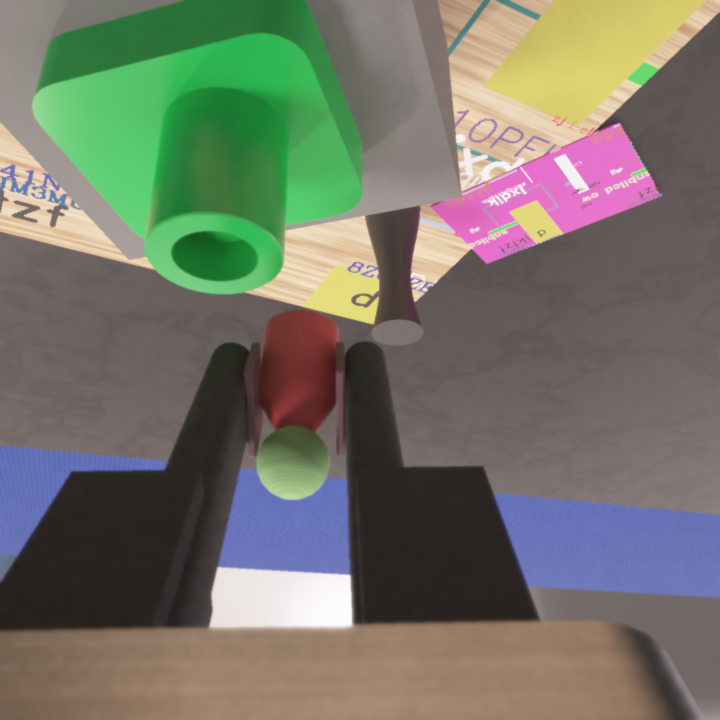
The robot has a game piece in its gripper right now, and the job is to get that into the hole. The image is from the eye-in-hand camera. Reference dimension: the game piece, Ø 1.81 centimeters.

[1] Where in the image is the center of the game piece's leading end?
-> (301, 329)
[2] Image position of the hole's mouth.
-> (215, 257)
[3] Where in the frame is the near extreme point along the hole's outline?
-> (214, 231)
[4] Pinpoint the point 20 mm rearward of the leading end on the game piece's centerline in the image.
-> (297, 401)
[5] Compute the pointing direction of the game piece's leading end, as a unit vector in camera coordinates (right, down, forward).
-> [0.02, -0.85, 0.53]
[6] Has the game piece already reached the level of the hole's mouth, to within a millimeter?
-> no
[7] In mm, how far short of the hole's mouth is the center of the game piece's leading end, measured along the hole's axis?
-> 5.8 mm
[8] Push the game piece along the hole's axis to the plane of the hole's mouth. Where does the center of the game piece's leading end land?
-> (302, 310)
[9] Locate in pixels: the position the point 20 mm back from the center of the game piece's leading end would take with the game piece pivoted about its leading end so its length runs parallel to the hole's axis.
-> (300, 403)
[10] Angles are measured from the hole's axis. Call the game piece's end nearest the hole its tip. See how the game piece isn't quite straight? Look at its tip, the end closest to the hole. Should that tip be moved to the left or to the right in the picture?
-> Left
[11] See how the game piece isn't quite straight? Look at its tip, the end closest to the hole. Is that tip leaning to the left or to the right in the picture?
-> Right
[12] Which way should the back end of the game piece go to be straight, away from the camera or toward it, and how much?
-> Away from the camera, 3.4 degrees.
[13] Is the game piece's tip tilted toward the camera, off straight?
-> No.
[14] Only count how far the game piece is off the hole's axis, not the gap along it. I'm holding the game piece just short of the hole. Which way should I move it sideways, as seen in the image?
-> Left.
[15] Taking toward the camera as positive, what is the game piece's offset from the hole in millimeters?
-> -20.0 mm
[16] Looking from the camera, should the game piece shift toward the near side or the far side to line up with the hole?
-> Near side
